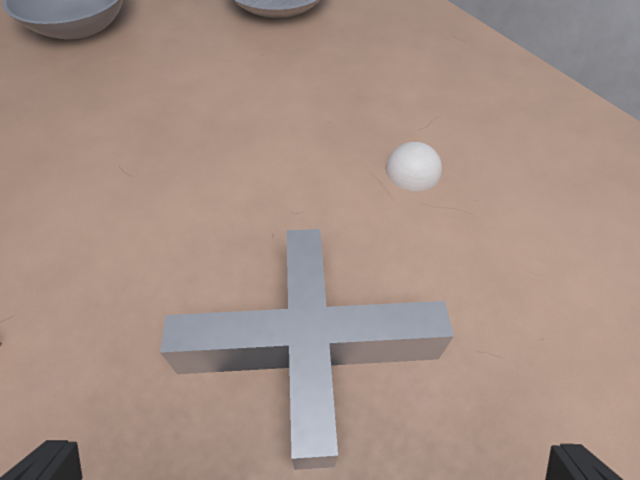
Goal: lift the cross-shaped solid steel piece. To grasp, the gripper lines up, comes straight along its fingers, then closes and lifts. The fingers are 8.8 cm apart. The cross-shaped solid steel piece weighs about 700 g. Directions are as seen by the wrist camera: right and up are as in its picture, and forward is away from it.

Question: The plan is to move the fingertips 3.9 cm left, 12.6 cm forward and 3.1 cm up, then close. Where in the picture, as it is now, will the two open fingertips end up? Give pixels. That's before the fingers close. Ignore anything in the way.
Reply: [142, 262] and [328, 264]

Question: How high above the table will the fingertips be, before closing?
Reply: 2.0 cm

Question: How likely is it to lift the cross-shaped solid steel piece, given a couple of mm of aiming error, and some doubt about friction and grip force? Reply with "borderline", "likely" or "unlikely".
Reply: borderline
